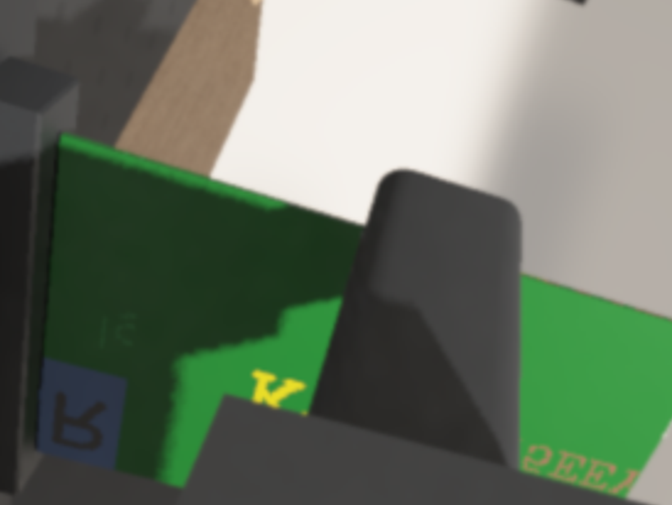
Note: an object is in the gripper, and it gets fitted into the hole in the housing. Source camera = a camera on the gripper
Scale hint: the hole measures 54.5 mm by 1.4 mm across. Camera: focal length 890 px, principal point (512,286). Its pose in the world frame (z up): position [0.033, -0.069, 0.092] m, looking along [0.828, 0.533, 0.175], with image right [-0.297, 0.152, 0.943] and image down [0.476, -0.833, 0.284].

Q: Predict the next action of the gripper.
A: It's lined up and straight, so guide it straight in.

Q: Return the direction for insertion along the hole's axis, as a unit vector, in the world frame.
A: [0.00, 0.00, -1.00]

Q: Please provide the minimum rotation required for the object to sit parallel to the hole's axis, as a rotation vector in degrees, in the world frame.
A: [0, 0, 0]

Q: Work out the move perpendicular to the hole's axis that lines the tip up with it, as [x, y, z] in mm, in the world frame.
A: [0.0, 0.0, 0.0]

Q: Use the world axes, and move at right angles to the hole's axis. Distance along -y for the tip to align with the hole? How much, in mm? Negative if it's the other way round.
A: 0
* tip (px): (47,310)
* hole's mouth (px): (46,309)
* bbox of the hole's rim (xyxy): [34, 134, 61, 449]
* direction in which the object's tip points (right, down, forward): [-0.94, -0.29, -0.18]
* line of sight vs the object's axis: 74°
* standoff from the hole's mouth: 0 mm
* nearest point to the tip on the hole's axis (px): (47,310)
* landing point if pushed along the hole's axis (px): (46,309)
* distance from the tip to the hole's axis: 0 mm
